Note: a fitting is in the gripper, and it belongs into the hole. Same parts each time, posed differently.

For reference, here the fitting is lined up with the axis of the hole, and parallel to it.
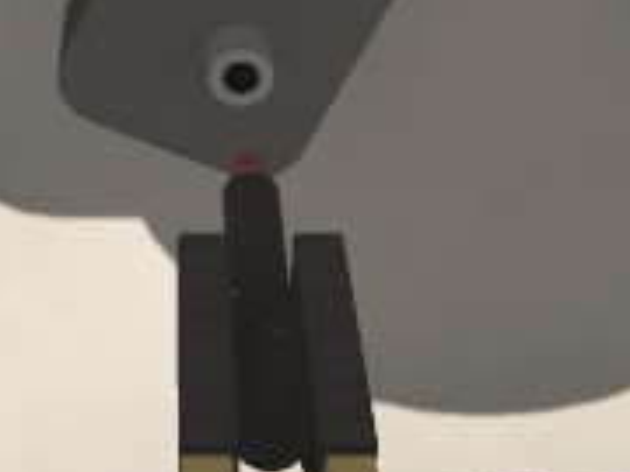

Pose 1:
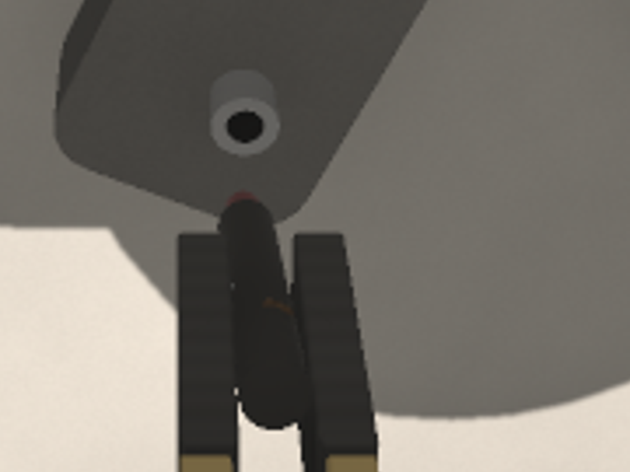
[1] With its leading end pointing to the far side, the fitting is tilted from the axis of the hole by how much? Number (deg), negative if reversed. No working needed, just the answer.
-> 15

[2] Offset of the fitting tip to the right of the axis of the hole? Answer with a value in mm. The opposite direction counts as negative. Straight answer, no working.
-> -1.1

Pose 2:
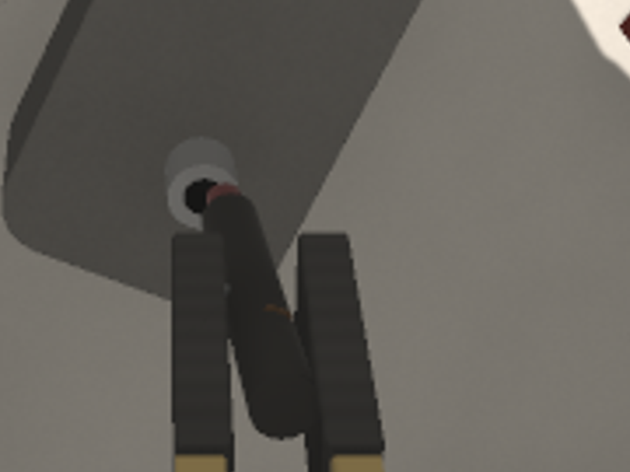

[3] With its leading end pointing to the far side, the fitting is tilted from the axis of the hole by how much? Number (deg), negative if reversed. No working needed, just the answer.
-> 6

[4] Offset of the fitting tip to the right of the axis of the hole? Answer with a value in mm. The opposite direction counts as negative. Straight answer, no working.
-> 2.2
